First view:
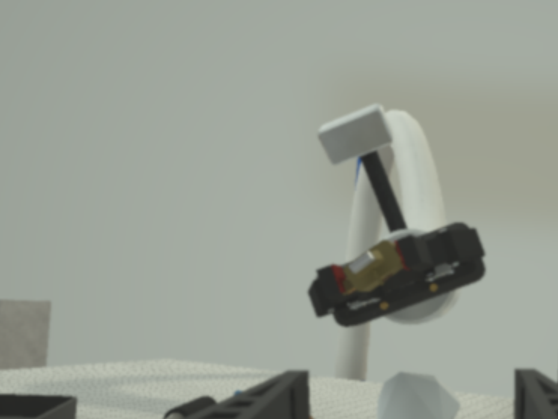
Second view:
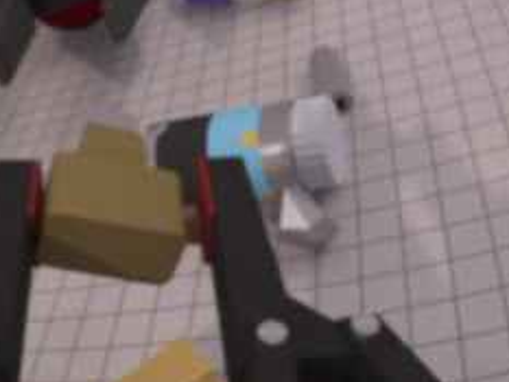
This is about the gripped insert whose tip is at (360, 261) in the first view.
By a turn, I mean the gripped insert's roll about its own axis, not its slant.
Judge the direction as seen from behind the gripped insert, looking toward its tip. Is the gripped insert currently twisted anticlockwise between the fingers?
No

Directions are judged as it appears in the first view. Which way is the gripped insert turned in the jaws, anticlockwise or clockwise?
Anticlockwise
